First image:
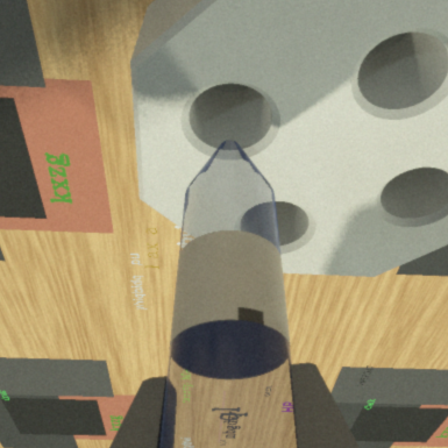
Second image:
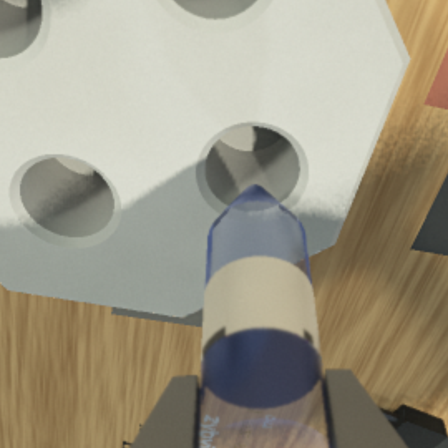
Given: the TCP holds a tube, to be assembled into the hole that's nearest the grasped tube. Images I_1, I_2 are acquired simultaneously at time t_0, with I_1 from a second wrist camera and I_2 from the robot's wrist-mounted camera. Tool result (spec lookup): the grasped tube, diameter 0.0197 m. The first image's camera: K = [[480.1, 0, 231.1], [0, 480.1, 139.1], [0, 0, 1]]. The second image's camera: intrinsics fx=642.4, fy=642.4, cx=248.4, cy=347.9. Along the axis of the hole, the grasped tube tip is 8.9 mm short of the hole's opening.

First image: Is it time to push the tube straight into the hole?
Yes. It's lined up and straight, so push it straight in.
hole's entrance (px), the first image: (230, 123)
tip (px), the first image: (229, 147)
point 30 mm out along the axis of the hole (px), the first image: (230, 208)
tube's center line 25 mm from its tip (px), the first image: (229, 225)
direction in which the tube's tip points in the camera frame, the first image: [0.00, -0.63, 0.77]
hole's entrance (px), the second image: (252, 175)
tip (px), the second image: (254, 194)
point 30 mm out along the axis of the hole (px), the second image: (255, 256)
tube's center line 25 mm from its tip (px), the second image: (257, 266)
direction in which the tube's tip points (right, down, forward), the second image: [-0.01, -0.72, 0.69]
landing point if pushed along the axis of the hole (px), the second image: (254, 172)
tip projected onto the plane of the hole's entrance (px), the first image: (229, 125)
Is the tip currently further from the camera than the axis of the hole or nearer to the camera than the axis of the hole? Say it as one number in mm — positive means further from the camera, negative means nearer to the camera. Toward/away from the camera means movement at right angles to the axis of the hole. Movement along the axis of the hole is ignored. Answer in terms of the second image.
-0.7
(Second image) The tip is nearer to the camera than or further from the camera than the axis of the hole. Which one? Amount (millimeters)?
0.7 mm nearer
